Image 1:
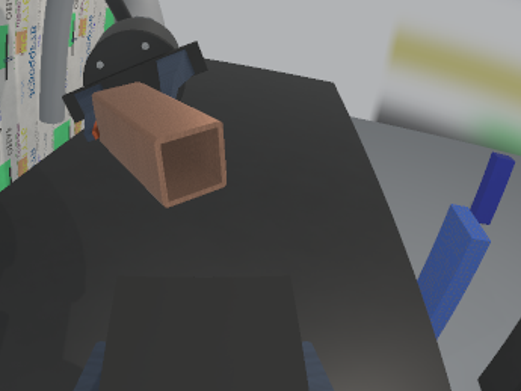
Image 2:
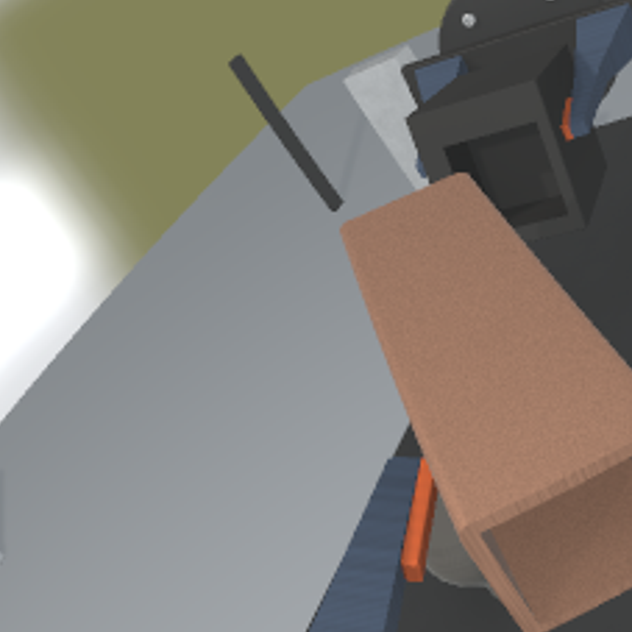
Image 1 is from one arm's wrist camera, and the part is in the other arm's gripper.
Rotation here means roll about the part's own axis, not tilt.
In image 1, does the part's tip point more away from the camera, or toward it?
Toward
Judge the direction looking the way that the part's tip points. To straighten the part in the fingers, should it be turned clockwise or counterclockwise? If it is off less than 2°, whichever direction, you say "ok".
Clockwise
